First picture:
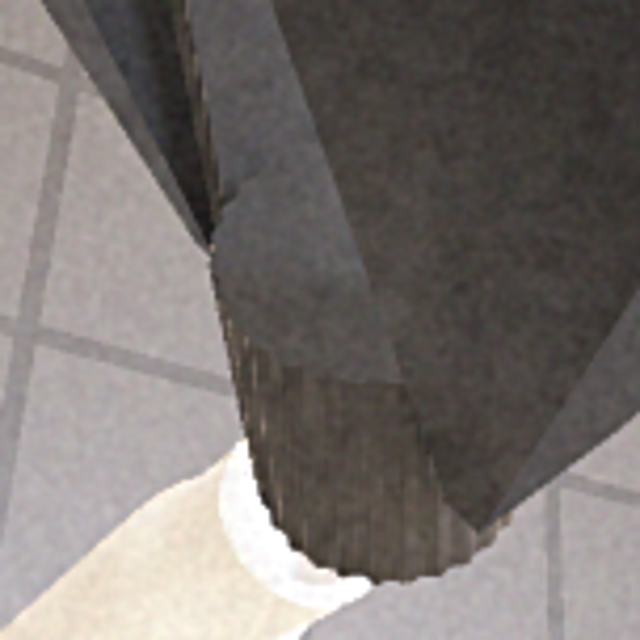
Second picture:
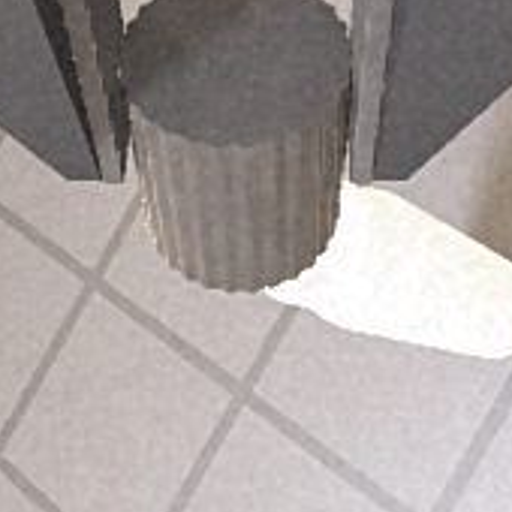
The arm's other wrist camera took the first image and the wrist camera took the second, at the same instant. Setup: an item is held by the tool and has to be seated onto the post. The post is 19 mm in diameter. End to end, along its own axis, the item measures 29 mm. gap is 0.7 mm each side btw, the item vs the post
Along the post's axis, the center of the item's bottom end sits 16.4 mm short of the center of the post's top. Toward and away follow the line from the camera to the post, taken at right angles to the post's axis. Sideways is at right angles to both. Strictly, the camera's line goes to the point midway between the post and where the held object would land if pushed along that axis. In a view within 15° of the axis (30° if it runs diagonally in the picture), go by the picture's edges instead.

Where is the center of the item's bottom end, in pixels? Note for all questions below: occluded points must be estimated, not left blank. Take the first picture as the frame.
(391,461)
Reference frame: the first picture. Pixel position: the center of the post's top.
(311,510)
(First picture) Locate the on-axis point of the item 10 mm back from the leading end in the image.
(387,397)
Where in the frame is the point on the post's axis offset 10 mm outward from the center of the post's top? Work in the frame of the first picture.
(360,475)
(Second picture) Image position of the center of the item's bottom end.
(243,207)
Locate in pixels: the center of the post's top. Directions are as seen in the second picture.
(302,234)
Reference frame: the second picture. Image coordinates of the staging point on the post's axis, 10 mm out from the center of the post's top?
(271,222)
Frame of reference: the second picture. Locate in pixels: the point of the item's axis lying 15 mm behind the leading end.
(239,134)
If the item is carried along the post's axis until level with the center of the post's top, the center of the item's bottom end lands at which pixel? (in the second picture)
(297,228)
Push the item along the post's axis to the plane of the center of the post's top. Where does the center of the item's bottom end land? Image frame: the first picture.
(307,520)
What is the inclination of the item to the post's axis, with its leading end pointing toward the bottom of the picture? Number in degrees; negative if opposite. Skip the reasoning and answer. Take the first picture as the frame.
27
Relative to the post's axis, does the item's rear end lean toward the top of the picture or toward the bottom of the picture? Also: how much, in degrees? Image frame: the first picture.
up, 27°
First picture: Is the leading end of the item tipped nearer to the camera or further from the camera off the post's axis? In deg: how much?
further, 19°
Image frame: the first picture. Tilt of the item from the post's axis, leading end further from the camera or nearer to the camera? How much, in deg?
further, 19°
